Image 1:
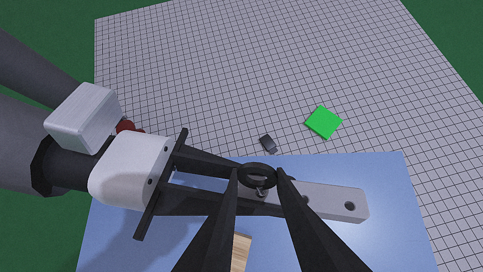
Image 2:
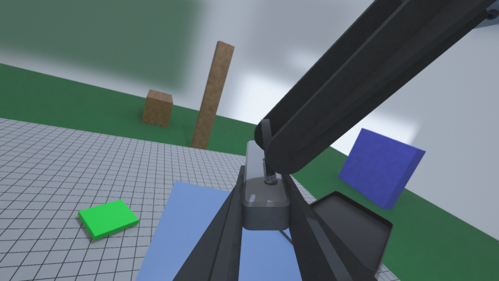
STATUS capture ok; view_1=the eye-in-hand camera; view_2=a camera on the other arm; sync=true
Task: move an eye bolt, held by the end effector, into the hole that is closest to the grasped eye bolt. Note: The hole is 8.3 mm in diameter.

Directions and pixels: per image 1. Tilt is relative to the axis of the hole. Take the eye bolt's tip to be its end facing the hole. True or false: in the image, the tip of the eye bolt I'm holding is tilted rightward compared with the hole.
True
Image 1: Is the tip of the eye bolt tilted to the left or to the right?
The tip is tilted to the right.
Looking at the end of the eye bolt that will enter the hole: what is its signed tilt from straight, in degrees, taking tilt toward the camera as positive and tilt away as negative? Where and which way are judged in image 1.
6°
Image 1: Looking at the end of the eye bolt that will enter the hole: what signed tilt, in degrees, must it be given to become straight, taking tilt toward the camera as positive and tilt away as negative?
-6°
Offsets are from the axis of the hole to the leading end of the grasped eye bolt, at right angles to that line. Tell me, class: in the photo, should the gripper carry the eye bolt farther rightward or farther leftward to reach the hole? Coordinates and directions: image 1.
It should carry it farther leftward.
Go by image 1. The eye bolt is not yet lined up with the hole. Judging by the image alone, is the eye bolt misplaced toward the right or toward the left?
Toward the right
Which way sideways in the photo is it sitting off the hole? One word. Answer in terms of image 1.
right
